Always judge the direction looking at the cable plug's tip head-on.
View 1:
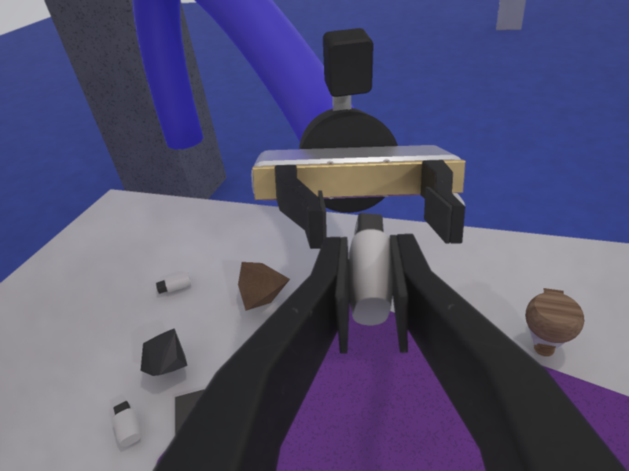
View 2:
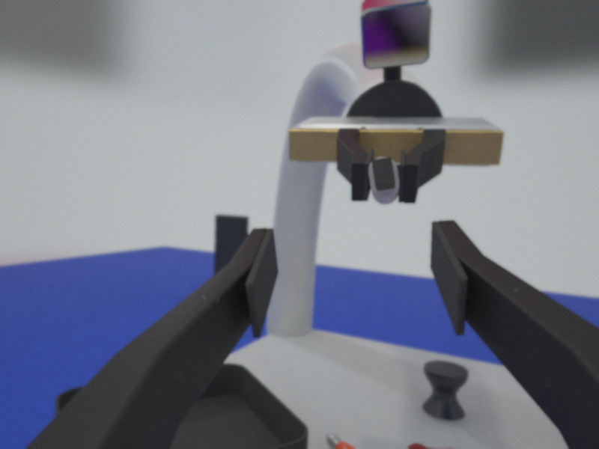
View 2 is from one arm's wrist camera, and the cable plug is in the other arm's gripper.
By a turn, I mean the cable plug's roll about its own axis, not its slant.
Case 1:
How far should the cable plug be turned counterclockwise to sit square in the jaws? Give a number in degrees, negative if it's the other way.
-12

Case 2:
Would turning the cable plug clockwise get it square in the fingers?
Yes
